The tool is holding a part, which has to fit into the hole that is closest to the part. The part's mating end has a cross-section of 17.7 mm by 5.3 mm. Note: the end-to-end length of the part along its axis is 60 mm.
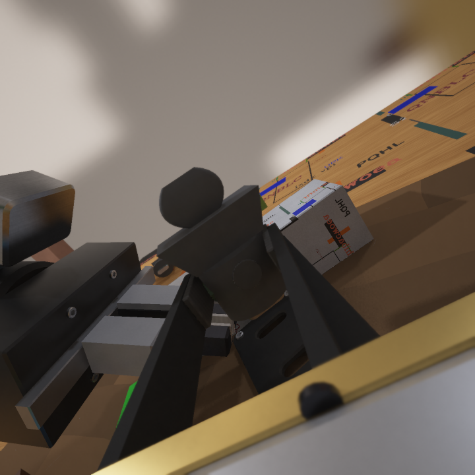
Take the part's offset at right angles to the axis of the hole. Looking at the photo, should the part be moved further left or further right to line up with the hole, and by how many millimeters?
Further left, 2.9 mm
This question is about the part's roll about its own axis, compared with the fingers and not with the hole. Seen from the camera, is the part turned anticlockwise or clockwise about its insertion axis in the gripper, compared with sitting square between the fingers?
Anticlockwise
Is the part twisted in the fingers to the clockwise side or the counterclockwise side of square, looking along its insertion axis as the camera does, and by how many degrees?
the counterclockwise side, 17.0 degrees
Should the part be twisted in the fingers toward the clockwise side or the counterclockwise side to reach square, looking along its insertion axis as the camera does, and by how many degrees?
the clockwise side, 17.0 degrees
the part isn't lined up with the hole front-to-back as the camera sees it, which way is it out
forward, toward the camera
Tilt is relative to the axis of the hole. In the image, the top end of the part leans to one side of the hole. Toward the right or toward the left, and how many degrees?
Toward the right, 3.4°
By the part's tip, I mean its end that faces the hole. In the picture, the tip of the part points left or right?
left
